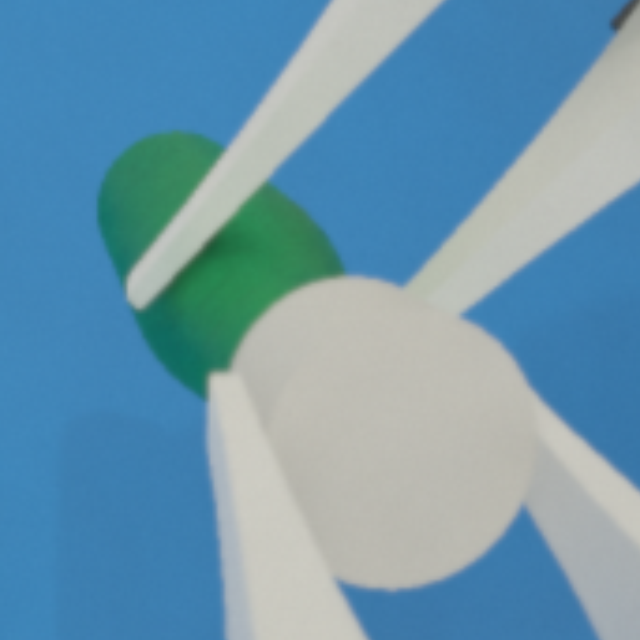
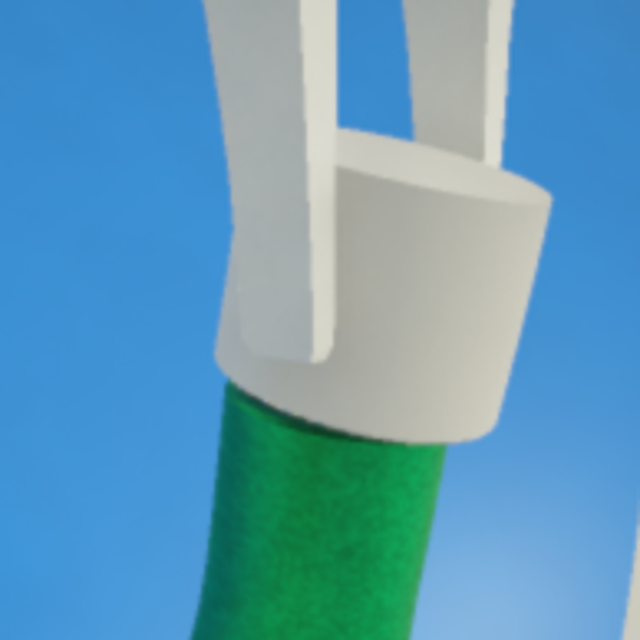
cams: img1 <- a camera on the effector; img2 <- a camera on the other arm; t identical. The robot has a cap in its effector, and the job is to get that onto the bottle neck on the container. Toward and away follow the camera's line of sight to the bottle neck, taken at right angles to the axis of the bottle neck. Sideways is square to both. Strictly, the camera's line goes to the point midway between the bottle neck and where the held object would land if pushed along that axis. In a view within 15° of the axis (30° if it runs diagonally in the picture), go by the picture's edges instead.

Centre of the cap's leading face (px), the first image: [346, 400]
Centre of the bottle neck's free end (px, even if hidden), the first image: [327, 414]
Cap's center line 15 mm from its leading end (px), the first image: [390, 440]
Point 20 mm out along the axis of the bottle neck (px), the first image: [382, 490]
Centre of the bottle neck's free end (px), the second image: [339, 397]
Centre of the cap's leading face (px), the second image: [356, 382]
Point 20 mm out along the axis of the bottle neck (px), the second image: [365, 165]
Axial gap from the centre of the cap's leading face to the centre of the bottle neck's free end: 2 mm
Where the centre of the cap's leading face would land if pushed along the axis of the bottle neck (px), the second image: [352, 407]
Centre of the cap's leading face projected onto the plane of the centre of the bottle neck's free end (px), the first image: [340, 393]

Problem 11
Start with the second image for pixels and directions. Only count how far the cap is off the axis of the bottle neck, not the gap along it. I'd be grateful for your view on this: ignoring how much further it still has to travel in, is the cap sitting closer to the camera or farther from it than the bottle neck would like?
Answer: closer

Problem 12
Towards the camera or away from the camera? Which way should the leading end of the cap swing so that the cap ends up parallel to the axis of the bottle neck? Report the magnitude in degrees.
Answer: Towards, 3°

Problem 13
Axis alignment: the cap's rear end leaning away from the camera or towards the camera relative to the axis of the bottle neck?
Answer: Towards

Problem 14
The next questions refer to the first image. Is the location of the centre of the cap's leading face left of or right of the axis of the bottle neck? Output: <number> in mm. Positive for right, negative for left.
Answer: 1

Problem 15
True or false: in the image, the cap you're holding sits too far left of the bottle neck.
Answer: False
